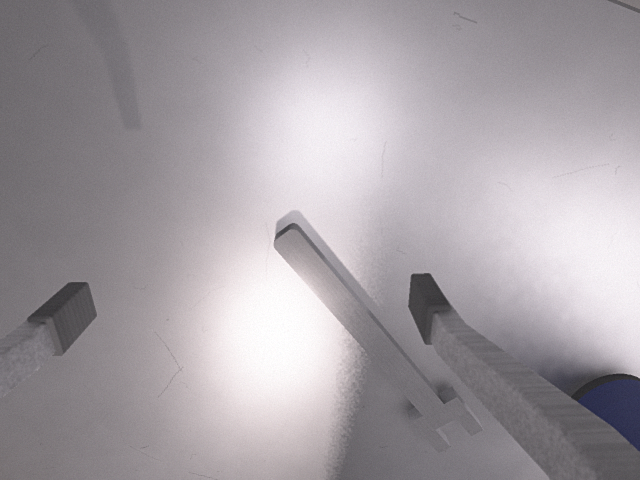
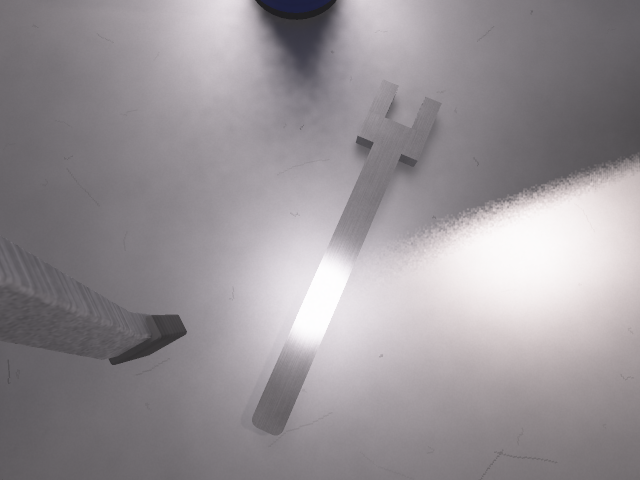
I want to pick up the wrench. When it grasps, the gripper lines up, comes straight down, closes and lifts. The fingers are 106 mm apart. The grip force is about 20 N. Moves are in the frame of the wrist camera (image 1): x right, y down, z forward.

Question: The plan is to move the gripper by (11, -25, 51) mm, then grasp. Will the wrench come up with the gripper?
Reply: No.

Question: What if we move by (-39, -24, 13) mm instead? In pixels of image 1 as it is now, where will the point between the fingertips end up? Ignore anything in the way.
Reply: (152, 225)

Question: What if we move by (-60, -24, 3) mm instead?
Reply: (81, 223)

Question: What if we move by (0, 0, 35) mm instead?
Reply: (267, 283)

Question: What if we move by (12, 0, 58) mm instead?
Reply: (297, 278)

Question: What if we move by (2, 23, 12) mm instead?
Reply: (264, 351)

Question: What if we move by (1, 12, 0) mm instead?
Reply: (254, 331)

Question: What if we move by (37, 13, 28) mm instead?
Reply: (355, 316)

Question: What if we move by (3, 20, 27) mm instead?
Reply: (272, 335)
